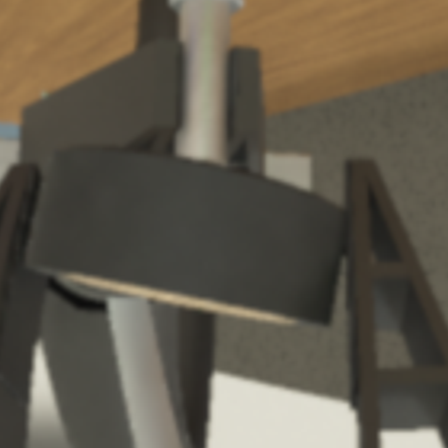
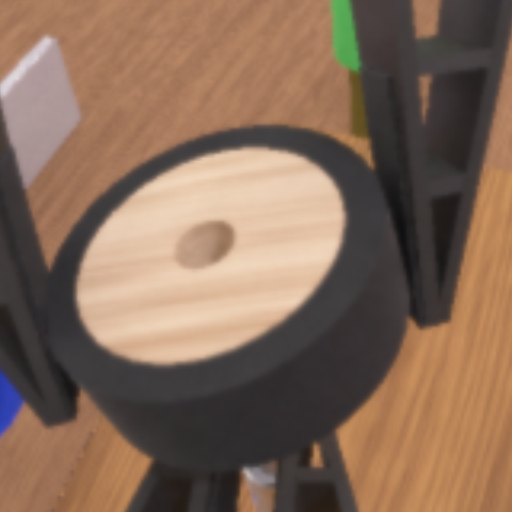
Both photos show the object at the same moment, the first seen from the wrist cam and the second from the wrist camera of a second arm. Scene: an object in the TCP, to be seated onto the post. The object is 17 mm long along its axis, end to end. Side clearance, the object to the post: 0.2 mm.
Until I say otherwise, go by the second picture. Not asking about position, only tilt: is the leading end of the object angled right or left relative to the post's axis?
Right
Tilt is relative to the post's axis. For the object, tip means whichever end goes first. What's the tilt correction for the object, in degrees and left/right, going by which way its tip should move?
11° left
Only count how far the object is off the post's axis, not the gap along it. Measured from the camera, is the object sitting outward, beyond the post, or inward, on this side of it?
Outward
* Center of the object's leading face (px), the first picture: [199, 189]
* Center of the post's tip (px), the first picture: [201, 163]
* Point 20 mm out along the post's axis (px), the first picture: [200, 289]
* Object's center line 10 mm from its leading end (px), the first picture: [186, 252]
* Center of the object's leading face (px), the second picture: [247, 326]
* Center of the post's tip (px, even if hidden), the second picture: [255, 361]
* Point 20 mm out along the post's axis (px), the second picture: [235, 266]
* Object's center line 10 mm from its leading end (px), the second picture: [223, 281]
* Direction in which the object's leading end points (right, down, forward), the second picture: [0.15, 0.57, 0.81]
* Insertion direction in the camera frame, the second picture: [-0.04, 0.60, 0.80]
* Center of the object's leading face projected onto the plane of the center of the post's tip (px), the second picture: [251, 346]
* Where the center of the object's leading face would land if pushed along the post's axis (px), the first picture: [199, 160]
